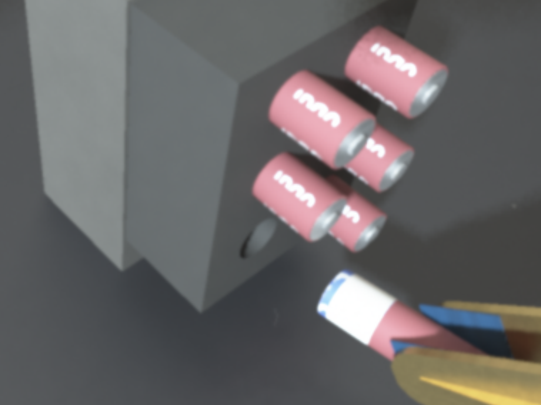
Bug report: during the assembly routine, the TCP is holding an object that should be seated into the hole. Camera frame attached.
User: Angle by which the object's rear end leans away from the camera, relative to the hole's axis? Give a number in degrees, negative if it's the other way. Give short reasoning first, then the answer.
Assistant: If it were straight, the object would be seen about 76° from end-on
It's seen about 77° from end-on
Its rear end leans 77 - 76 = 1° away from the camera, so its tip points toward the camera
Final answer: 1
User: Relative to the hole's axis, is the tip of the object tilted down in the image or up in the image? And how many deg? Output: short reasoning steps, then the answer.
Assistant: Tip at (332, 290)
20 mm back along its center line: (397, 331)
If it were straight, that would be at (390, 340)
The difference has a component of 10.8 px up in the image
At about 3.83 px/mm, that's 10.8 / 3.83 = 2.8 mm
Its rear end leans asin(2.8 / 20) = 8° that way, so its tip points down in the image
Final answer: down, 8 degrees
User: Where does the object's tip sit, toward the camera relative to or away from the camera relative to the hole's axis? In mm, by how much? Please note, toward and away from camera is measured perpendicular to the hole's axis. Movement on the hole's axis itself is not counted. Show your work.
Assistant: Tip at (332, 290), hole at (258, 238)
Gap along the axis ≈ 24.7 mm
Pushed straight in, it lands at (268, 235)
Its miss has a component of 5.2 px away from the camera
Scale that way ≈ 1.23 px/mm
Offset = 5.2 / 1.23 = 4.2 mm
Final answer: away, 4.2 mm
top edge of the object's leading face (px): (347, 269)
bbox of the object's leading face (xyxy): [317, 268, 347, 312]
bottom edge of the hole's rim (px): (241, 257)
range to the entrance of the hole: 22.3 cm
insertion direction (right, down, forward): [-0.64, -0.60, 0.48]
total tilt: 8 degrees
